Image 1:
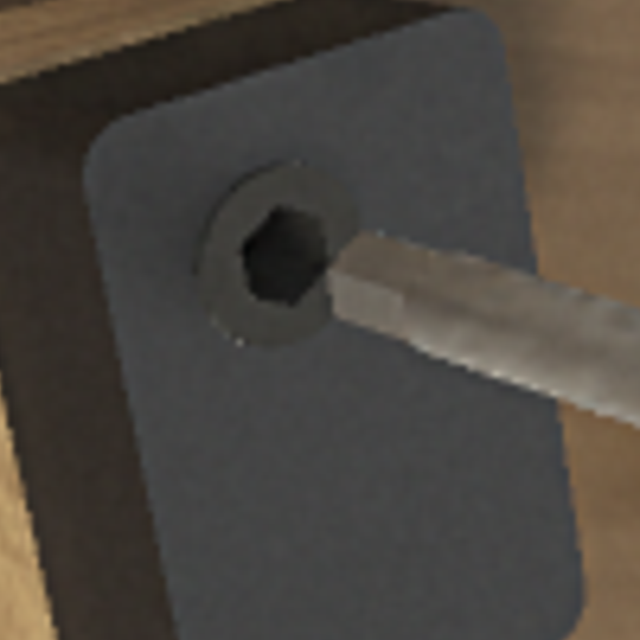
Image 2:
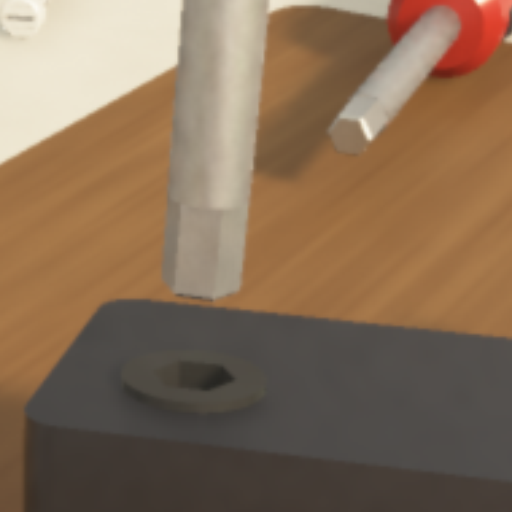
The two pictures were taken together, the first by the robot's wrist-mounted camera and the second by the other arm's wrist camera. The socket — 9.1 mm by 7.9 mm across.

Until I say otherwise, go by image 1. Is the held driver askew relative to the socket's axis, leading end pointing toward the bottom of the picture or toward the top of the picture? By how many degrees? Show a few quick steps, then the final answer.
Leading end at [365, 276]
20 mm back along its center line: [530, 331]
If it were straight, that would be at [537, 318]
The difference has a component of 13.8 px toward the bottom of the picture
At about 12.91 px/mm, that's 13.8 / 12.91 = 1.1 mm
Its rear end leans asin(1.1 / 20) = 3° that way, so its leading end points toward the top of the picture
So: up, 3°
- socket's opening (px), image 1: [285, 256]
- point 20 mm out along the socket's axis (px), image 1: [450, 296]
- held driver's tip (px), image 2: [200, 288]
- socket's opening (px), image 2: [193, 375]
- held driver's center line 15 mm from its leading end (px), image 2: [212, 147]
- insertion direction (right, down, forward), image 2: [-0.04, 0.91, 0.42]
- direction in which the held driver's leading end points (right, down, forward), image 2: [-0.07, 0.89, 0.46]
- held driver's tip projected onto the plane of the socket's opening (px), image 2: [195, 374]
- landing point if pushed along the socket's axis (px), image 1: [287, 257]
